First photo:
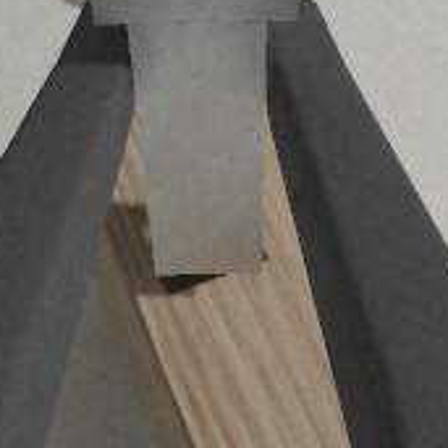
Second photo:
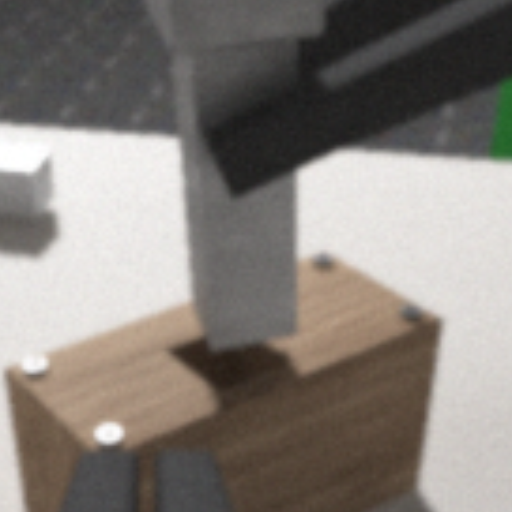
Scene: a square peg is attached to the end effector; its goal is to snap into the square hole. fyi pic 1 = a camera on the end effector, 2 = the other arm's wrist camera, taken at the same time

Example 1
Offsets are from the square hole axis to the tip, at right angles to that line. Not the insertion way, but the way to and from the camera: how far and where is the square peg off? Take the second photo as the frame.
2.9 mm too far from the camera
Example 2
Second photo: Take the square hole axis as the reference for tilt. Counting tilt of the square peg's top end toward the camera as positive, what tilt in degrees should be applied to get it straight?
-3°
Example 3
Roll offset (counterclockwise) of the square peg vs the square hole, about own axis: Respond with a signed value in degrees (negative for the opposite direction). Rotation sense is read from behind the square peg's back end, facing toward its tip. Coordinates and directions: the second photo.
-22
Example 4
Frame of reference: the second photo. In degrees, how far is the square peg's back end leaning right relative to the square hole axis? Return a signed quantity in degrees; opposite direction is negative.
-3
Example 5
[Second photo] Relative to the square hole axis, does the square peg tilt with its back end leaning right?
No
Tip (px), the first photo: [208, 229]
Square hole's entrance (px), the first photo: [198, 233]
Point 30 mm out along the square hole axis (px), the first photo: [198, 143]
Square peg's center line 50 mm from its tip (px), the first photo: [200, 41]
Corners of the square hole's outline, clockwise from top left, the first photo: [133, 209], [224, 178], [264, 258], [169, 293]
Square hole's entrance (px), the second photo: [228, 355]
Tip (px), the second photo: [243, 319]
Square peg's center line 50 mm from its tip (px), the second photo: [234, 105]
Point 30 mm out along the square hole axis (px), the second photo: [229, 236]
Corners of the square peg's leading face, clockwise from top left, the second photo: [191, 304], [273, 289], [297, 334], [210, 350]
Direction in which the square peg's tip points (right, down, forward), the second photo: [0.09, 0.73, 0.67]
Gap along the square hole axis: 7.9 mm
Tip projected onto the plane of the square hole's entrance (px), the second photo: [242, 348]
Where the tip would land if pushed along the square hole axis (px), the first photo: [208, 250]
